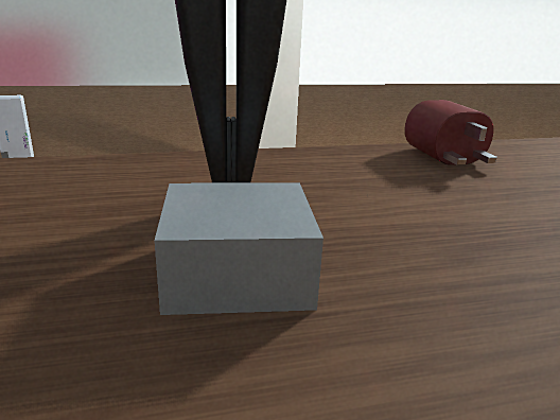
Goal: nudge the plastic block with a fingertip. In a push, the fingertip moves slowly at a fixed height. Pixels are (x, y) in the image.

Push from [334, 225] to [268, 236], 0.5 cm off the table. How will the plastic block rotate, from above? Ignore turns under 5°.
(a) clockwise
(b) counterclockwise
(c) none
b
